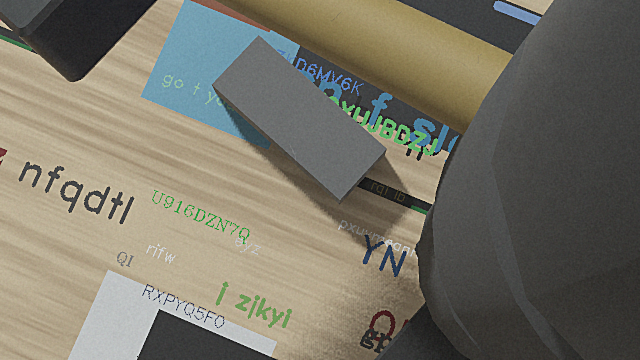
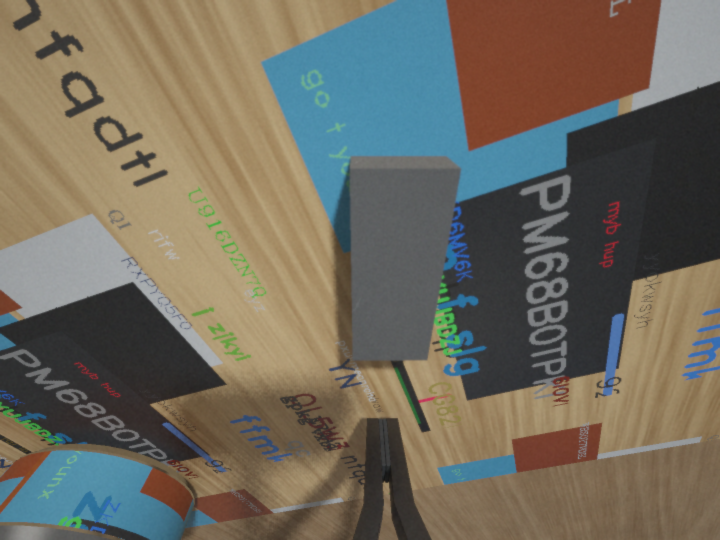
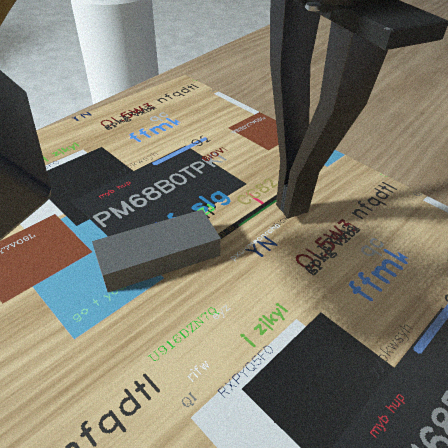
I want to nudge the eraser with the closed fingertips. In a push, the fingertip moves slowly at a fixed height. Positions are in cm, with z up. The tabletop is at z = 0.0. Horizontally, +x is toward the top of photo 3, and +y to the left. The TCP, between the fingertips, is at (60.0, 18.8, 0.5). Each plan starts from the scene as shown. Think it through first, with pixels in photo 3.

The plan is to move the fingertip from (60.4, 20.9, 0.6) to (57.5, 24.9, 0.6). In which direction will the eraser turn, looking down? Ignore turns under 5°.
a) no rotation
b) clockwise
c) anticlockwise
Center of mass: (157, 248)
Path: (251, 201) to (176, 239)
The line of the push goes through the center of mass.
That leaves almost no lever to turn it.
Answer: a

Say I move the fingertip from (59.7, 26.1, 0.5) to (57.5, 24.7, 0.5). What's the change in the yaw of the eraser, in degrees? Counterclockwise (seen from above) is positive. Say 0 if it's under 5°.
Center of mass: (157, 248)
Path: (157, 210) to (180, 240)
Looking along the push, its line passes 1.3 cm left of the center of mass.
Pushing on the left turns it clockwise.
Answer: -26

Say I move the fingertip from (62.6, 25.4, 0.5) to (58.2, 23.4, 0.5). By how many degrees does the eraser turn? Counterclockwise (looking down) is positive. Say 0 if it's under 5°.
Center of mass: (157, 248)
Path: (175, 178) to (206, 230)
Looking along the push, its line passes 2.7 cm left of the center of mass.
Pushing on the left turns it clockwise.
Answer: -21

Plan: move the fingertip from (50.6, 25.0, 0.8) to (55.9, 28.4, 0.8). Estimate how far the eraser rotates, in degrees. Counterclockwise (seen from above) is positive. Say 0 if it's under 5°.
Center of mass: (157, 248)
Path: (157, 366) to (97, 260)
Looking along the push, its line passes 2.8 cm left of the center of mass.
Pushing on the left turns it clockwise.
Answer: -30

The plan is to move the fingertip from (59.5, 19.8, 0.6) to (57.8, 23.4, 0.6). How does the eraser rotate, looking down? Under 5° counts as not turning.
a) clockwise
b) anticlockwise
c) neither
Center of mass: (157, 248)
Path: (273, 213) to (205, 234)
The line of the push goes through the center of mass.
That leaves almost no lever to turn it.
Answer: c

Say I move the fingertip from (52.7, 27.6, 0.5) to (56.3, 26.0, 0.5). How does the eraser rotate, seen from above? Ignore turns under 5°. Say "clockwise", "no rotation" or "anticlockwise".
Center of mass: (157, 248)
Path: (102, 321) to (150, 258)
The line of the push goes through the center of mass.
The fingertip meets that side 49° from head-on, so it slides along it, and the force ends up left of the center of mass.
That turns it clockwise.
Answer: clockwise

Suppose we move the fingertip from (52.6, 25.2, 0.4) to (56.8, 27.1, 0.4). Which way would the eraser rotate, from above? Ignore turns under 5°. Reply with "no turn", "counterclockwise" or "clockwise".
Center of mass: (157, 248)
Path: (160, 325) to (131, 251)
Looking along the push, its line passes 1.2 cm left of the center of mass.
Pushing on the left turns it clockwise.
Answer: clockwise

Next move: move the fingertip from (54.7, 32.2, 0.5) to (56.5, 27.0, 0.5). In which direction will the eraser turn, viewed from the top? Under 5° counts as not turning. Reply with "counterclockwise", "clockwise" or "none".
Center of mass: (157, 248)
Path: (10, 282) to (130, 255)
Looking along the push, its line passes 0.1 cm left of the center of mass.
That leaves almost no lever to turn it.
Answer: none
